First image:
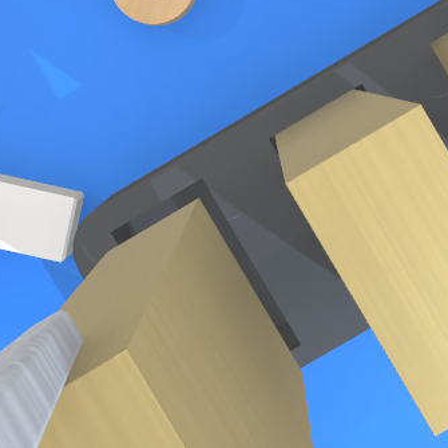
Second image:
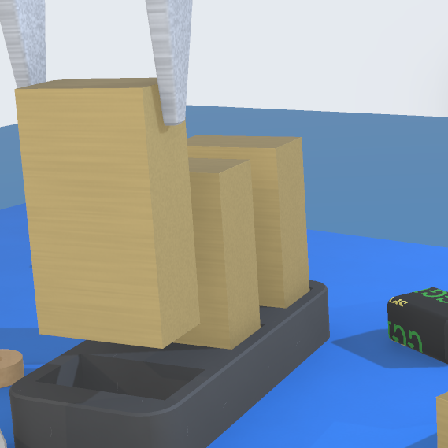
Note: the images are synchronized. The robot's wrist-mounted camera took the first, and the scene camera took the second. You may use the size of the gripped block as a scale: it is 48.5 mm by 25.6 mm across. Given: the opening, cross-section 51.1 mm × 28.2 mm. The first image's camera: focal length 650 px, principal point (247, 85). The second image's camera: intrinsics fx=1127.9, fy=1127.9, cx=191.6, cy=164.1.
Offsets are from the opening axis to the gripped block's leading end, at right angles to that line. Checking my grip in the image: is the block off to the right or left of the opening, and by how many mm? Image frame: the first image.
Right, 1.1 mm
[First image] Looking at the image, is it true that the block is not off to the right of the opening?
No
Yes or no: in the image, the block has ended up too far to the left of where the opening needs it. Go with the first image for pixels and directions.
No
